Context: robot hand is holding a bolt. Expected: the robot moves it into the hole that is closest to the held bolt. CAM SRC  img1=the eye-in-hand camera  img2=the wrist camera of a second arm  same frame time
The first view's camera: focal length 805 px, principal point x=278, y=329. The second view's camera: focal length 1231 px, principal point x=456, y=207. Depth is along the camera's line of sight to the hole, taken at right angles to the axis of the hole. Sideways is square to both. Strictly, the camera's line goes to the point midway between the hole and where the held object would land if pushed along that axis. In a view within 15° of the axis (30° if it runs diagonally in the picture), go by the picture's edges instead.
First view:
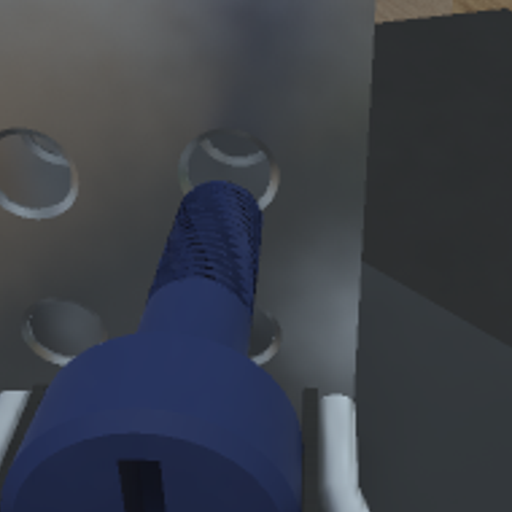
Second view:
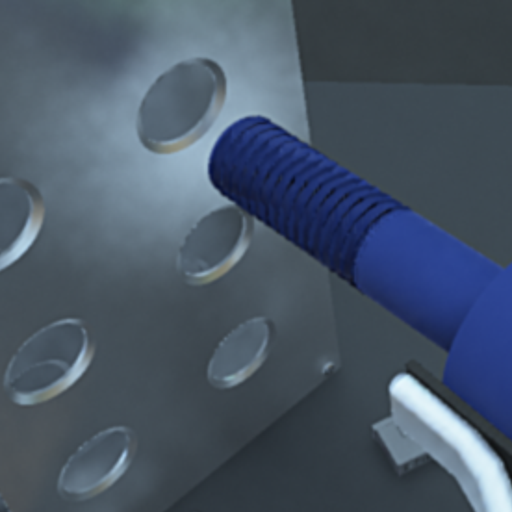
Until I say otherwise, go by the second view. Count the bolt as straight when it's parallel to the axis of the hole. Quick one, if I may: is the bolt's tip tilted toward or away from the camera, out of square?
Away
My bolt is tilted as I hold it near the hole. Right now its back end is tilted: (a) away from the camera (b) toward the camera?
b
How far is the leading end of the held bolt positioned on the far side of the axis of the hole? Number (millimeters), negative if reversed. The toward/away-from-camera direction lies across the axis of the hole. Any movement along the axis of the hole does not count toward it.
0.2
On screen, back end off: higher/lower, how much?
Higher, 4°
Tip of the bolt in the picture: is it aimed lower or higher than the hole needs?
lower
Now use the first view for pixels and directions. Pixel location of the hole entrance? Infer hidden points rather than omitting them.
x=228, y=175
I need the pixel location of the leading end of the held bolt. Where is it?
x=220, y=219
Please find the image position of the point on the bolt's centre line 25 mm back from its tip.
x=209, y=268
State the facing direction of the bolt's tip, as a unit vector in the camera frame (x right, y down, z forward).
[0.03, -0.52, 0.86]
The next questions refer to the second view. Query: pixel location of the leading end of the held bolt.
x=241, y=154
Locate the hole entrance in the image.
x=182, y=106
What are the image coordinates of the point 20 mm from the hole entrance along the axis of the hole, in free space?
x=238, y=150
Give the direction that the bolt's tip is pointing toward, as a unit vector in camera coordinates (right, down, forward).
[-0.72, -0.44, 0.53]
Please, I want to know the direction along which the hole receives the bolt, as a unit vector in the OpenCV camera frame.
[-0.72, -0.53, 0.45]
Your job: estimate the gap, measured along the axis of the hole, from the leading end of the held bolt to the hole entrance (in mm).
21.1 mm
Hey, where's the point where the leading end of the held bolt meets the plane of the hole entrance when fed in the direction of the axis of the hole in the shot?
x=182, y=107
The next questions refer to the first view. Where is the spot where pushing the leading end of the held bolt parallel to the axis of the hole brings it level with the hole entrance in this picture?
x=228, y=176
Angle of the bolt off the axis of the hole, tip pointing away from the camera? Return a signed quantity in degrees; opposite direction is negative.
7
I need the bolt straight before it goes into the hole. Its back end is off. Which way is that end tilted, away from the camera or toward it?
Toward the camera.
